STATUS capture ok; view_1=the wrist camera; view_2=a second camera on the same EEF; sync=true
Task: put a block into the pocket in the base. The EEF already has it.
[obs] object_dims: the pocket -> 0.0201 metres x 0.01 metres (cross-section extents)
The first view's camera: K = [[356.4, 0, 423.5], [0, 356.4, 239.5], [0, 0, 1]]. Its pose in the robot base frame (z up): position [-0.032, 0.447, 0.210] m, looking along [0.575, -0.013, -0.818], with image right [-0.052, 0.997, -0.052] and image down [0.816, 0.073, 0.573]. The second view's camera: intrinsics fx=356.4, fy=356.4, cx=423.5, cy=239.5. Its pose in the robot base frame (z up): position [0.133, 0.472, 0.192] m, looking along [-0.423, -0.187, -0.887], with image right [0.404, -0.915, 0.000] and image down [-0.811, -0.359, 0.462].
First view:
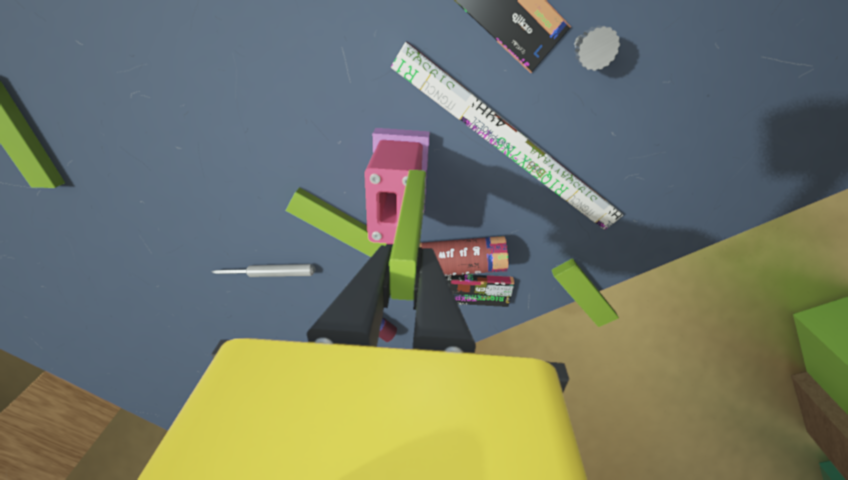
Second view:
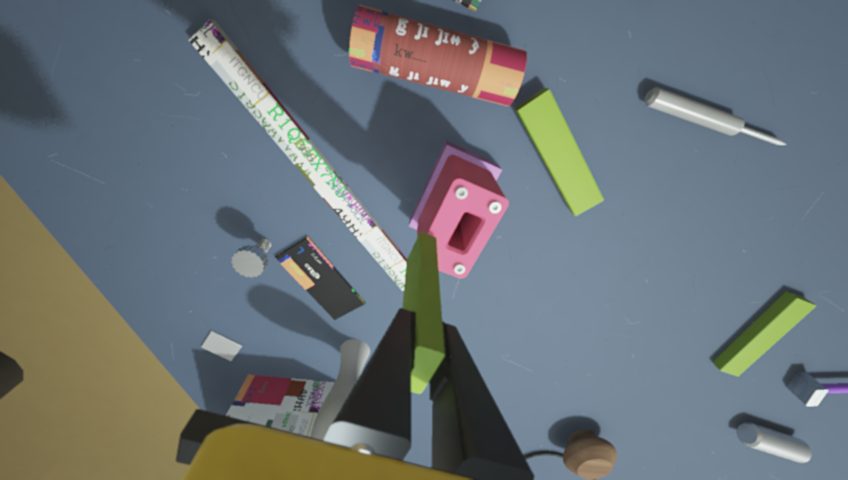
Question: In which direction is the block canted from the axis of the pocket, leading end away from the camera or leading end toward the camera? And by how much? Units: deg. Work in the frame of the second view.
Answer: 0°

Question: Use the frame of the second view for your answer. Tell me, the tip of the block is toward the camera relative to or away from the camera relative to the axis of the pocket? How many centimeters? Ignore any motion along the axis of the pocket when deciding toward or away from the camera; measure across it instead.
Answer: away, 0.60 cm

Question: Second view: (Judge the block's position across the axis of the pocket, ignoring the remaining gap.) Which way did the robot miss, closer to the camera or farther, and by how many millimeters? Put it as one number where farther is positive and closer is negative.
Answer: +6.0 mm

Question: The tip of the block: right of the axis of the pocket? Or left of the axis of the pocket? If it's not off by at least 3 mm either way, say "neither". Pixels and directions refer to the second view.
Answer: left

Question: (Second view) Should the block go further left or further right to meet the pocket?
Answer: right
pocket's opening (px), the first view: [387, 209]
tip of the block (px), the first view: [416, 186]
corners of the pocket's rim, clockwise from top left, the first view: [378, 192], [396, 194], [396, 225], [379, 223]
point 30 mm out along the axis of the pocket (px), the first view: [379, 239]
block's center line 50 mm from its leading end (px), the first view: [408, 240]
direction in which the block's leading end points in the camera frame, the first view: [0.05, -0.57, 0.82]
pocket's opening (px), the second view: [464, 233]
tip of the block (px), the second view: [421, 250]
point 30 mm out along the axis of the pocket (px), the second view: [472, 265]
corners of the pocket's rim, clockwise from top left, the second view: [464, 211], [483, 219], [464, 253], [446, 246]
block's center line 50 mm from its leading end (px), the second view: [420, 316]
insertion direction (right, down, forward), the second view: [0.00, -0.46, 0.89]
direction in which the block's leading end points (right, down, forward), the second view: [0.00, -0.46, 0.89]
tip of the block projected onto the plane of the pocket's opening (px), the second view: [421, 248]
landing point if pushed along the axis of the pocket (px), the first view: [417, 185]
